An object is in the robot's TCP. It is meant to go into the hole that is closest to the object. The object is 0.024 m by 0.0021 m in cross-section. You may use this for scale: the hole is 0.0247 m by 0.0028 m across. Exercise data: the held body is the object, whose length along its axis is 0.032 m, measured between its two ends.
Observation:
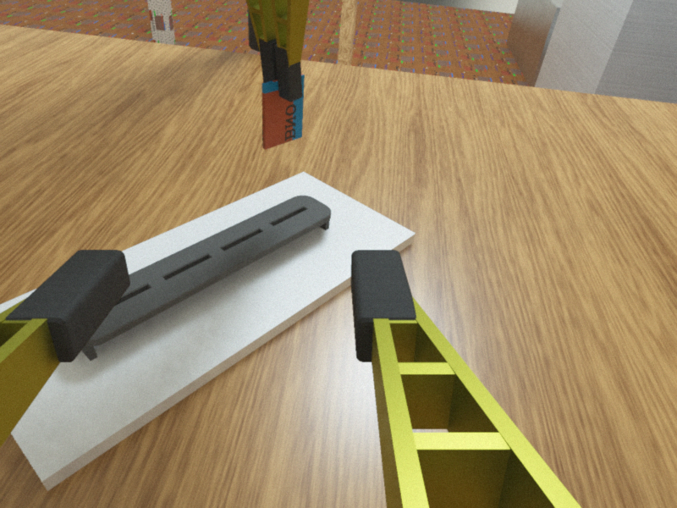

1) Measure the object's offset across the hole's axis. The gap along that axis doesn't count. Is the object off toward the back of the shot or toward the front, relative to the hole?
Toward the back
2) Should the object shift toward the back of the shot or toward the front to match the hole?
Toward the front
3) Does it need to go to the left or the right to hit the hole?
right
